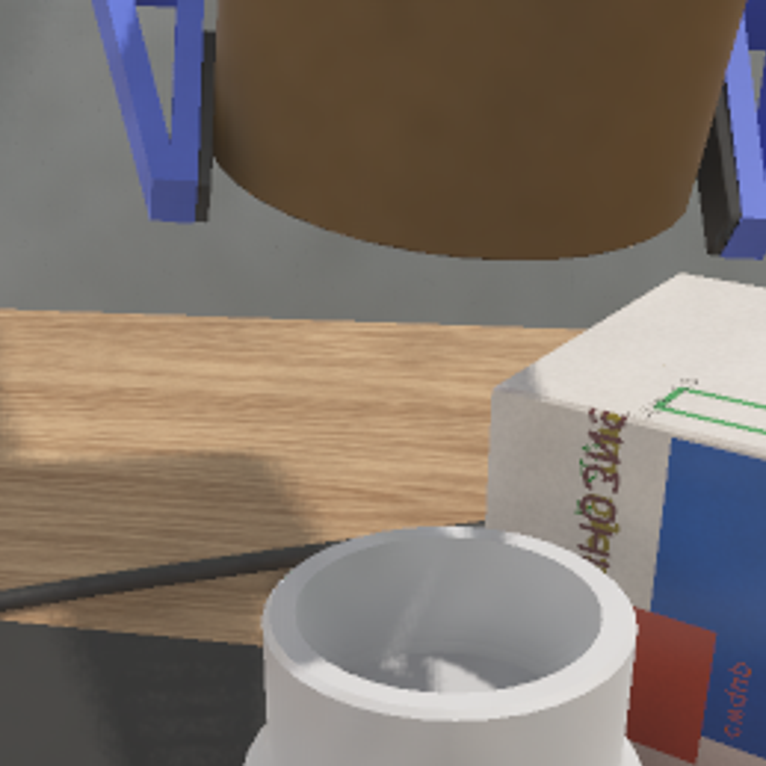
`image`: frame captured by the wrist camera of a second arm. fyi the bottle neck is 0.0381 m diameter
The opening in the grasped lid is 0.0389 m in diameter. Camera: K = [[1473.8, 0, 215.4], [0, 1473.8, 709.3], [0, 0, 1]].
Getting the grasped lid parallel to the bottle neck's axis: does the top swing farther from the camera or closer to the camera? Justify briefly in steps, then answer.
Lower end at (447, 159)
10 mm back along its center line: (467, 44)
If it were straight, that would be at (450, 40)
The difference has a component of 2.1 px closer to the camera
At about 2.29 px/mm, that's 2.1 / 2.29 = 0.9 mm
Its top leans asin(0.9 / 10) = 5° that way, so its lower end points farther from the camera
=> Farther

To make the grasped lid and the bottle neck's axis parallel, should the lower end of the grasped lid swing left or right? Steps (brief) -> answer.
Lower end at (447, 159)
10 mm back along its center line: (467, 44)
If it were straight, that would be at (450, 40)
The difference has a component of 16.8 px right
At about 11.65 px/mm, that's 16.8 / 11.65 = 1.4 mm
Its top leans asin(1.4 / 10) = 8° that way, so its lower end points left
=> Right

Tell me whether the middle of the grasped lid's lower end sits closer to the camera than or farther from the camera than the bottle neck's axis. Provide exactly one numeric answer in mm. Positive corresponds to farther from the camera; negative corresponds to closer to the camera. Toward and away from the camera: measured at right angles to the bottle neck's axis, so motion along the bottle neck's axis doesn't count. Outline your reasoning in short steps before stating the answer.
Lower end at (447, 159), bottle neck at (446, 608)
Gap along the axis ≈ 42.6 mm
Pushed straight on, it lands at (435, 569)
Its miss has a component of 39.2 px farther from the camera
Scale that way ≈ 4.76 px/mm
Offset = 39.2 / 4.76 = 8.2 mm
=> 8.2

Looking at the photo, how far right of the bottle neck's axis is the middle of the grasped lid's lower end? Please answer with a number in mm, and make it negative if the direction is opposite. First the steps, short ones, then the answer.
Lower end at (447, 159), bottle neck at (446, 608)
Gap along the axis ≈ 42.6 mm
Pushed straight on, it lands at (435, 569)
Its miss has a component of 12.4 px left
Scale that way ≈ 9.62 px/mm
Offset = 12.4 / 9.62 = 1.3 mm
=> -1.3
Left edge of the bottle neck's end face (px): (270, 605)
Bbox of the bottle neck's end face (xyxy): [269, 526, 629, 708]
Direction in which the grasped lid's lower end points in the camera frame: [-0.07, 0.75, 0.65]
